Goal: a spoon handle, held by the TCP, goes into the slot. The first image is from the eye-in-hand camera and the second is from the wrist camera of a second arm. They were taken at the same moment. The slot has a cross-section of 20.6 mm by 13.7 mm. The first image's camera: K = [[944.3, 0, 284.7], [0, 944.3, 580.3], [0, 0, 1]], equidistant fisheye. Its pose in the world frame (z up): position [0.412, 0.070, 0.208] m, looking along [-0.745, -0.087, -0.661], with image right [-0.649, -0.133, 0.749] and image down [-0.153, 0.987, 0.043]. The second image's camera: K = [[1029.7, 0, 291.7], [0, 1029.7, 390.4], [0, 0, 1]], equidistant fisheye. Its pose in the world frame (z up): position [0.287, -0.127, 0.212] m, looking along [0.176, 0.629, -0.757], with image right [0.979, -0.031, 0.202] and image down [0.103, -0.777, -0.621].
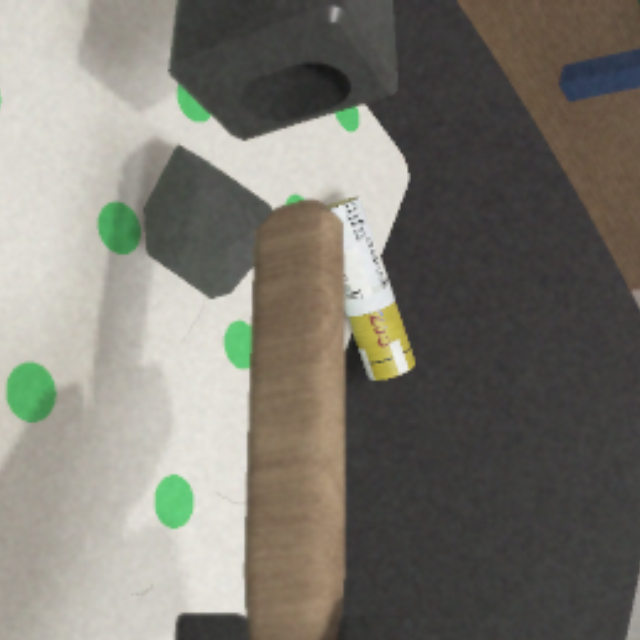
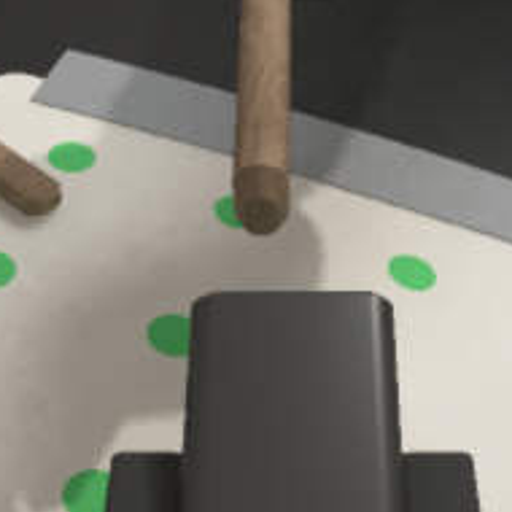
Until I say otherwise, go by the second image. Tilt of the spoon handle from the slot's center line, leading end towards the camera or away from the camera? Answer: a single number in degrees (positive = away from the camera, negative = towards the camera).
0
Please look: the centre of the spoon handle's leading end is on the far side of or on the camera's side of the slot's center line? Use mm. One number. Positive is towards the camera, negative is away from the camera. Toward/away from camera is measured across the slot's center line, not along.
-0.2
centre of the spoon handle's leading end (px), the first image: (298, 210)
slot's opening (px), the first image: (295, 92)
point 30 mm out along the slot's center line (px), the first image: (293, 228)
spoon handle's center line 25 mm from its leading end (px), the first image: (297, 341)
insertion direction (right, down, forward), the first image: [0.02, -0.98, 0.19]
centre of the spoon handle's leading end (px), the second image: (260, 217)
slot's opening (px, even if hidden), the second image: (272, 352)
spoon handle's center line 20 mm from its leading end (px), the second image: (262, 127)
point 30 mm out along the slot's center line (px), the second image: (274, 193)
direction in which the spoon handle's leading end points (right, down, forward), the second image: [0.00, 0.86, -0.50]
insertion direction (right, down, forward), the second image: [0.00, 0.86, -0.50]
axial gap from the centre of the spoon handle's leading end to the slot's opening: 25.1 mm
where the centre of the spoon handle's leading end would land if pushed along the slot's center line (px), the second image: (257, 353)
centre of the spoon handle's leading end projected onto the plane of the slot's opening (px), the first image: (300, 99)
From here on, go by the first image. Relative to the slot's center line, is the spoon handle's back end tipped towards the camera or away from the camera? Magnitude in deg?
0°
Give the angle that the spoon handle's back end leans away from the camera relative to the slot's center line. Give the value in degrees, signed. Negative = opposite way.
0
